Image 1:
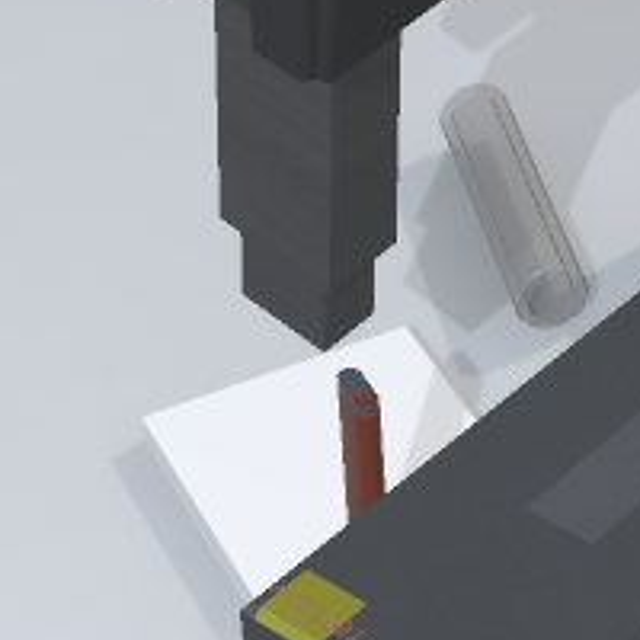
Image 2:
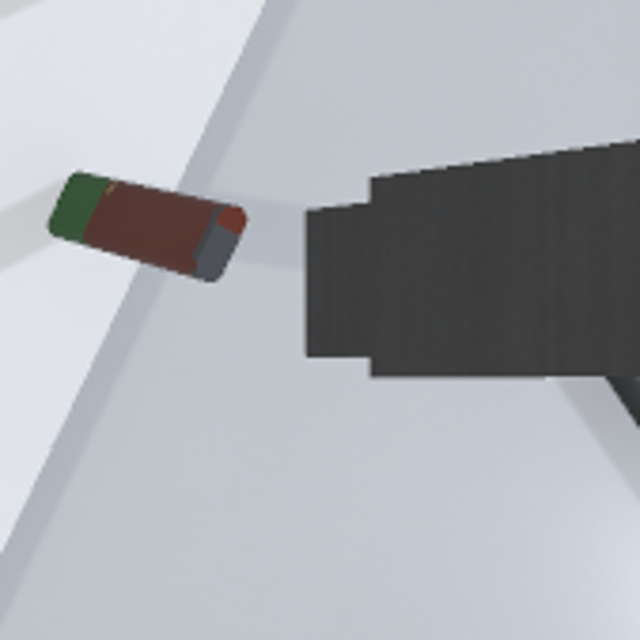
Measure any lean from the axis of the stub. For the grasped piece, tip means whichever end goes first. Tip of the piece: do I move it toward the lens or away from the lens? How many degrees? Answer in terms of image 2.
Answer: Away from the lens, 3°
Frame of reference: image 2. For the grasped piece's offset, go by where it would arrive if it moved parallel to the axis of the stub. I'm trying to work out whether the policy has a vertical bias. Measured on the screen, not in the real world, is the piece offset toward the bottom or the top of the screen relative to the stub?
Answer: Bottom
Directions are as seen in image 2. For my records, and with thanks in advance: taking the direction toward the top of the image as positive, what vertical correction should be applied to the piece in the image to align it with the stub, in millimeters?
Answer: +1 mm
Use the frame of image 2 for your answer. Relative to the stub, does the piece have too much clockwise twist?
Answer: No.
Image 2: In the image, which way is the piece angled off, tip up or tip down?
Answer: Tip down
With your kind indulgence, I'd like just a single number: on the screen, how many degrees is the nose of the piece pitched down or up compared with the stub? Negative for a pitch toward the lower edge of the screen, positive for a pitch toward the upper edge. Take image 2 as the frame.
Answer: -10°
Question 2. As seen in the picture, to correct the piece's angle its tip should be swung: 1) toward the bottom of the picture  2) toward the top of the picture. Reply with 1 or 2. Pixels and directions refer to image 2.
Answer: 2
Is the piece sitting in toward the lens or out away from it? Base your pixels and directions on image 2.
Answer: out
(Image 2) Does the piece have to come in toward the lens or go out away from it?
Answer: in
